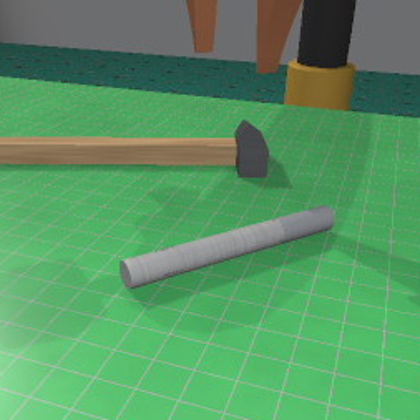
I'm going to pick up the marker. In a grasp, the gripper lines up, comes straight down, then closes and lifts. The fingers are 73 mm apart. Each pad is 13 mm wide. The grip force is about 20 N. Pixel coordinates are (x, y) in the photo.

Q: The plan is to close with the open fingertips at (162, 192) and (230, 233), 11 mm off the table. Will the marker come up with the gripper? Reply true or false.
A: false
